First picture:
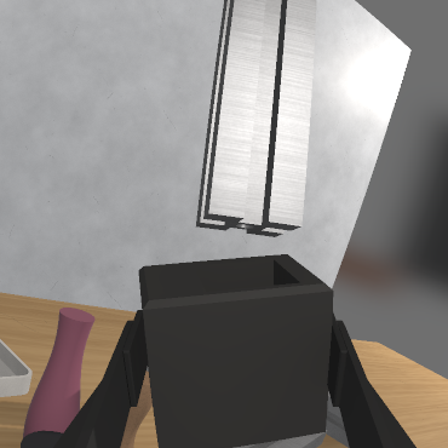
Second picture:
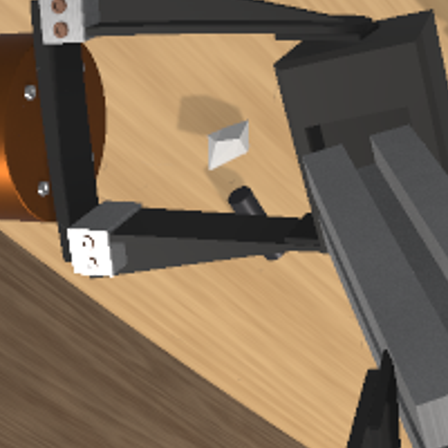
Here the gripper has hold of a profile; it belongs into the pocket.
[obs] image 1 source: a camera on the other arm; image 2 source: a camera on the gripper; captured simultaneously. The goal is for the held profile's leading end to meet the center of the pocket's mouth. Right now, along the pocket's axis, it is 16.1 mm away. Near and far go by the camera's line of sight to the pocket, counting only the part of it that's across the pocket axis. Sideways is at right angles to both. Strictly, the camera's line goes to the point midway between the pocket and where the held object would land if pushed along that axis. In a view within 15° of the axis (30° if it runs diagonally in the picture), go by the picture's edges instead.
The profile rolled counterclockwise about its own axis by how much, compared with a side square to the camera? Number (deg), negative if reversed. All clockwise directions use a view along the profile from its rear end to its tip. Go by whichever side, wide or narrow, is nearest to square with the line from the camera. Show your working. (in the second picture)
Across its tip, its midline runs from x=315, y=204 to x=418, y=172
Square to the camera, that would run from x=319, y=215 to x=414, y=161
So it's rolled about 14° clockwise
Answer: -14

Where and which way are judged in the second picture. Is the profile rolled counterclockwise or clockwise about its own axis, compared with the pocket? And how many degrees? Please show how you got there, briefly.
Across its tip, its midline runs from x=315, y=204 to x=418, y=172
Matched to the pocket, that would run from x=315, y=205 to x=418, y=171
So it's rolled about 1° clockwise
Answer: 1° clockwise

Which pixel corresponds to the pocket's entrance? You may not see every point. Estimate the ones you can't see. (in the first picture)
x=243, y=273

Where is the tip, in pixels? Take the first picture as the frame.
x=245, y=226

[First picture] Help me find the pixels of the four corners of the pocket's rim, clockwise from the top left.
x=192, y=266, x=273, y=259, x=300, y=282, x=206, y=291

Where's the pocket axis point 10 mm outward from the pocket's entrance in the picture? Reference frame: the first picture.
x=242, y=245

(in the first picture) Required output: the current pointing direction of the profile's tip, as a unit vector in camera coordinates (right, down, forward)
[-0.10, 0.99, -0.03]

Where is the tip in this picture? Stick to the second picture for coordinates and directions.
x=367, y=188

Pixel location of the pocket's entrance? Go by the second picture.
x=367, y=167

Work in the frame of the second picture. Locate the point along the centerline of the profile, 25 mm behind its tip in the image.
x=390, y=229

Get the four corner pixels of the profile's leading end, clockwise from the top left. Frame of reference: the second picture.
x=302, y=156, x=409, y=124, x=427, y=218, x=327, y=249

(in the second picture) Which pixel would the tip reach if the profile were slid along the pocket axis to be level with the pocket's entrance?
x=374, y=171

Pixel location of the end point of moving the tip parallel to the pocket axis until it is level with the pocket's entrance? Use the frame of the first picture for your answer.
x=246, y=272

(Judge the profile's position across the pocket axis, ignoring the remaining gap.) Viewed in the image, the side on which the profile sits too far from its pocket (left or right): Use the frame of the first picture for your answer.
Right

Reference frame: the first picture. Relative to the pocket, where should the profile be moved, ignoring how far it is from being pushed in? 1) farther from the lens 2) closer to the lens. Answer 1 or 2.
2

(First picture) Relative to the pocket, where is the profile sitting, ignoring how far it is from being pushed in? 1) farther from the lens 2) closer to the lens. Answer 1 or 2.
1

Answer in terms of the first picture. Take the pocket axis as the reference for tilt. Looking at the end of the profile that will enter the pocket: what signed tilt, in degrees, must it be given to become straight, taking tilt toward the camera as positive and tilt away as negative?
-21°

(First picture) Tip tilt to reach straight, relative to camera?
21° away from the camera.
